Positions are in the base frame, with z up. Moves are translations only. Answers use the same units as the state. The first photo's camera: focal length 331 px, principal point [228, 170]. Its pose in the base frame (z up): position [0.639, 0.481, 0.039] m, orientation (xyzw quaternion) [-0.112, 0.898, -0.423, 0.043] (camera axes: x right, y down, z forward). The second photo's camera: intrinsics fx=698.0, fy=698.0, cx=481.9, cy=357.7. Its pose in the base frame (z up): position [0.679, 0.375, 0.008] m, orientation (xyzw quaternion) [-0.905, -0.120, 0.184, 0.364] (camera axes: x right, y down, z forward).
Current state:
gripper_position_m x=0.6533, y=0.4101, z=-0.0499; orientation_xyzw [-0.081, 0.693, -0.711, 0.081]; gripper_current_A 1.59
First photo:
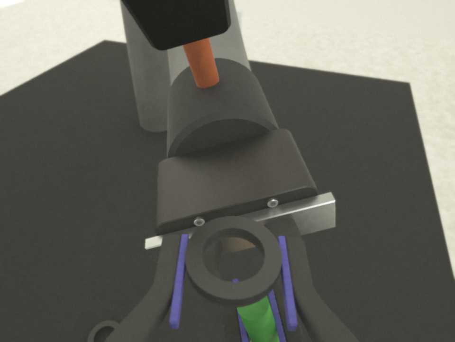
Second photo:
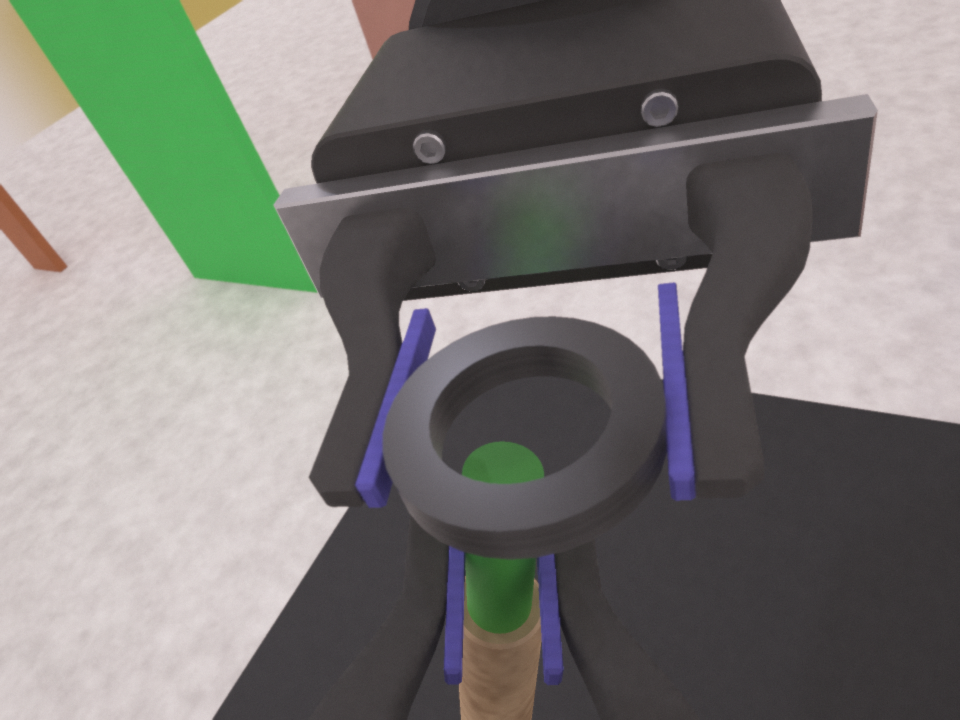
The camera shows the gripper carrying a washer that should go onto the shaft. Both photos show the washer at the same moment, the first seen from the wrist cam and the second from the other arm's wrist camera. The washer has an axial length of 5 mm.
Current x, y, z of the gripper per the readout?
x=0.6533, y=0.4101, z=-0.0499
